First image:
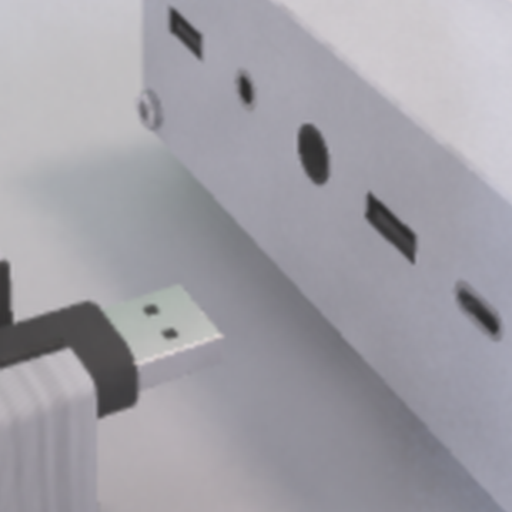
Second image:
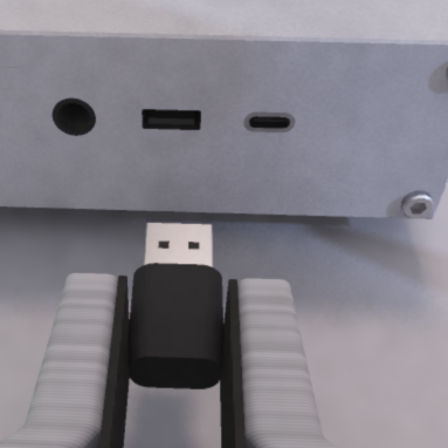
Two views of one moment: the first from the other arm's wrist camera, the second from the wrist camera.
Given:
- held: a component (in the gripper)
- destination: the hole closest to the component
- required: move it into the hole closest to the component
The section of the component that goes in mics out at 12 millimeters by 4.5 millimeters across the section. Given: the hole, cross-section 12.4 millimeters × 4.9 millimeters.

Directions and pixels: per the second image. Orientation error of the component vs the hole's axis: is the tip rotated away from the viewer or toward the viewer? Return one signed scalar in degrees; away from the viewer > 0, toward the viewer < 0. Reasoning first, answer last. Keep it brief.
If it were straight, the component would be seen about 43° from end-on
It's seen about 44° from end-on
Its back end leans 44 - 43 = 1° away from the viewer, so its tip points toward the viewer
=> -1

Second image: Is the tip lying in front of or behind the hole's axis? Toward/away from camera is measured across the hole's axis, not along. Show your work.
The second image: tip at (179, 231), hole at (171, 119)
The first image: tip at (201, 322), hole at (390, 227)
Let g be the gap along the axis, d the offset away from the second image's camera, and s the offset to the right in the second image
s ≈ 2.4 mm
In the second image it looks 19.9 mm out along the axis: 0.56 g + 0.83 d - 0.01 s = 19.9
In the first image it looks 26.2 mm out along the axis: 0.87 g + 0.32 d - 0.37 s = 26.2
Solving: g = 29.7 mm, d = 4.0 mm
=> Behind

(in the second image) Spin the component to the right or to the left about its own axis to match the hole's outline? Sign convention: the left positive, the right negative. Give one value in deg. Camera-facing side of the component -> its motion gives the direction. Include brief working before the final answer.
Across its tip, its midline runs from (146, 230) to (211, 232)
Matched to the hole, that would run from (146, 230) to (211, 232)
So it's rolled about 0°
=> 0
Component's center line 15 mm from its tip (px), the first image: (91, 359)
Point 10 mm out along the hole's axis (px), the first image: (327, 246)
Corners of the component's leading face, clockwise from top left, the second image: (146, 221), (212, 223), (211, 241), (146, 239)
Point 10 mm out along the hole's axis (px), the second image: (169, 148)
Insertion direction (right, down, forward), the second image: [0.04, -0.73, 0.68]
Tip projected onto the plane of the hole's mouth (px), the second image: (182, 136)
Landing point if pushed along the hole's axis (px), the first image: (397, 261)

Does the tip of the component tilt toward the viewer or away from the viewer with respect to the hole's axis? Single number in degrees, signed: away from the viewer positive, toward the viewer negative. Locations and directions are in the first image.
-1
